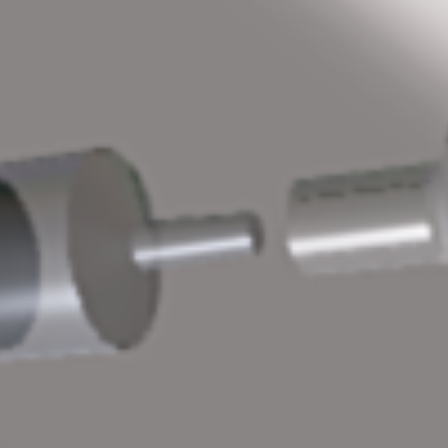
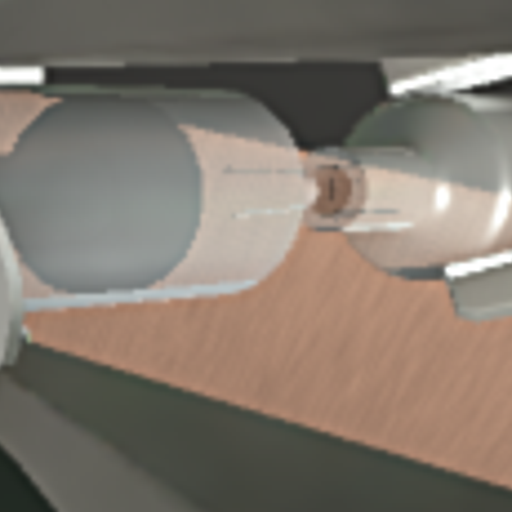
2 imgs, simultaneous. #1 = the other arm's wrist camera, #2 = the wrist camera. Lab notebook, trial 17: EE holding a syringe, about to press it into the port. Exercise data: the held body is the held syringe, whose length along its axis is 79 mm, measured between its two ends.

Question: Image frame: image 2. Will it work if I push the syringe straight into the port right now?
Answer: Yes. It's lined up and straight, so slide it straight in.
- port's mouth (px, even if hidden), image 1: [304, 227]
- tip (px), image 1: [256, 232]
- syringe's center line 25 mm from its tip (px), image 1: [33, 258]
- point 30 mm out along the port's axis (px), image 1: [34, 258]
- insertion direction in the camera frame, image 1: [0.89, -0.07, -0.46]
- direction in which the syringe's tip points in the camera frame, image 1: [0.89, -0.07, -0.45]
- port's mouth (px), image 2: [327, 189]
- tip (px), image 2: [300, 190]
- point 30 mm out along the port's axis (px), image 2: [149, 194]
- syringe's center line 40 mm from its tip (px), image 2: [46, 197]
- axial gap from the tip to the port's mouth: 5.0 mm
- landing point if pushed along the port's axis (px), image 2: [327, 189]
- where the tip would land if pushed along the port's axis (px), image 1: [304, 226]
